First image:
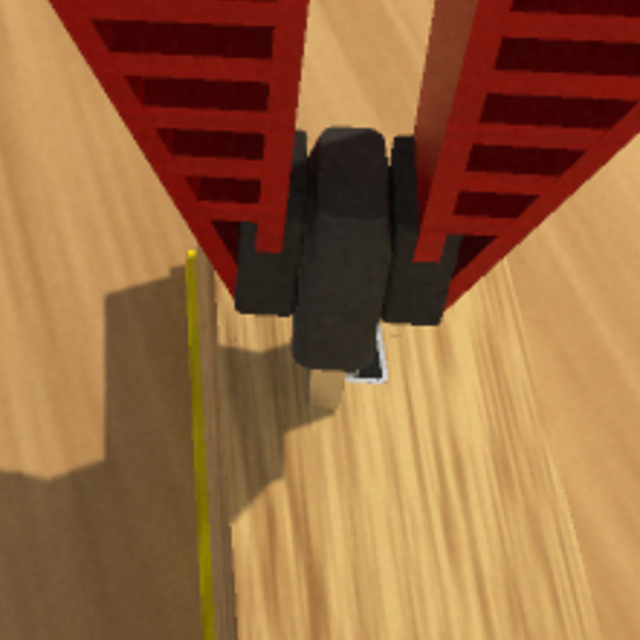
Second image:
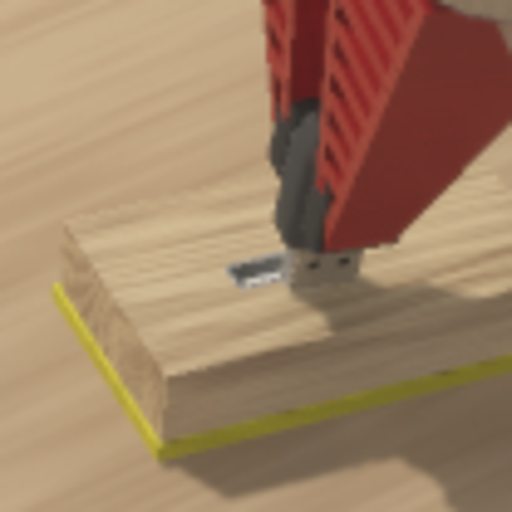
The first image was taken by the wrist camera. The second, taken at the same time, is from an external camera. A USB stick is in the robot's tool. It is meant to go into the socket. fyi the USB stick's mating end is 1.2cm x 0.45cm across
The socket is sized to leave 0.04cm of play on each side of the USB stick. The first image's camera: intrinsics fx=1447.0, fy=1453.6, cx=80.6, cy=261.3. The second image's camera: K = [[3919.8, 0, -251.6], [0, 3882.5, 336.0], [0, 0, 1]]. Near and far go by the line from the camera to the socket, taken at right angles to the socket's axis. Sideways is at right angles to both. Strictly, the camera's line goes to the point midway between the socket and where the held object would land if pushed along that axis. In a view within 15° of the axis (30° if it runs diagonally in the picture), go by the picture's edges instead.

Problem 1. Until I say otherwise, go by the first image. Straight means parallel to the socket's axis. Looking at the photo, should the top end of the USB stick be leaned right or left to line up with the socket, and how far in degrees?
Right, 5.7°
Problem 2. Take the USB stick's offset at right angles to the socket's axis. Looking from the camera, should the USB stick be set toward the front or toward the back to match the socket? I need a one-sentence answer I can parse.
It should be set toward the back.
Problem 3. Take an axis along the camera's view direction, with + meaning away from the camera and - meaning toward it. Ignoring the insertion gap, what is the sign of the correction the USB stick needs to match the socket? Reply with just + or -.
+
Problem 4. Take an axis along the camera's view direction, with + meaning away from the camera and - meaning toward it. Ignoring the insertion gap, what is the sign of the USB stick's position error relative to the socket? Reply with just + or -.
-
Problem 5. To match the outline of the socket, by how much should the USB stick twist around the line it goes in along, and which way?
Anticlockwise, 5.7°.
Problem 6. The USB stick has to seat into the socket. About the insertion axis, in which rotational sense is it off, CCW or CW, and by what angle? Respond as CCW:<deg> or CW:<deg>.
CW:5.7
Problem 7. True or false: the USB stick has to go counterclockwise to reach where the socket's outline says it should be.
True.
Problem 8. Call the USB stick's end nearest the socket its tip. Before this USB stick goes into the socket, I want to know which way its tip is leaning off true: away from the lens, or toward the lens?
Away from the lens
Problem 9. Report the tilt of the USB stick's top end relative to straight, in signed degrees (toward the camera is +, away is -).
+4.4°
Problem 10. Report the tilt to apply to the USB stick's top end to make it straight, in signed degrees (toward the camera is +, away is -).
-4.4°
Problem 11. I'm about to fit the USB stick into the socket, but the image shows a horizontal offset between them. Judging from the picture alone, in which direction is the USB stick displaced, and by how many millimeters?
Left, 3 mm.
